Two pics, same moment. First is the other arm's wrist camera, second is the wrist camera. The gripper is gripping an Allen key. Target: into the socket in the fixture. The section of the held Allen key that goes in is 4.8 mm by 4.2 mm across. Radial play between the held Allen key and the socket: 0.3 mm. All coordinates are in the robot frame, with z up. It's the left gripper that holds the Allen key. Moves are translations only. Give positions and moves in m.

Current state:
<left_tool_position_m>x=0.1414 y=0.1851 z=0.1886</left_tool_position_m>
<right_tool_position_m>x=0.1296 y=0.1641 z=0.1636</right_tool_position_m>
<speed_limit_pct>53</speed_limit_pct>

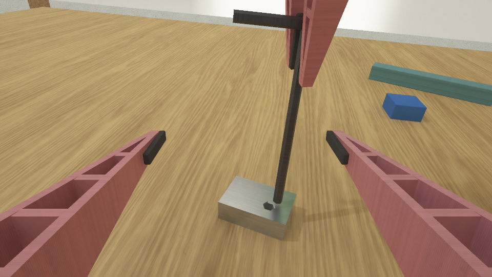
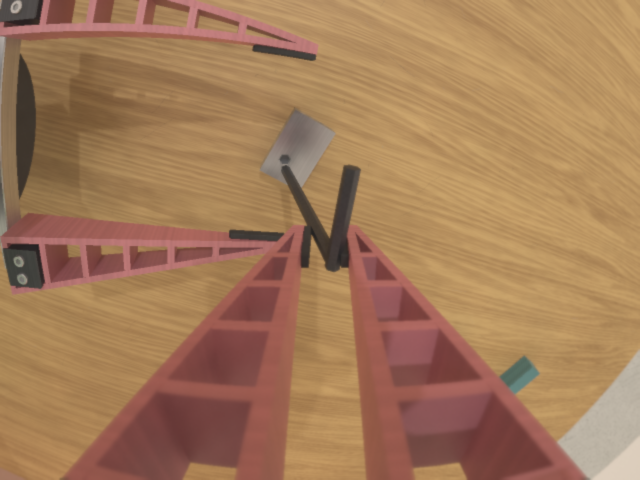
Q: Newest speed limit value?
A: 53%

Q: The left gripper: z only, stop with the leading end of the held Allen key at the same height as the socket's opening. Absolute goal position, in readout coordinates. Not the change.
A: x=0.1414 y=0.1851 z=0.1861
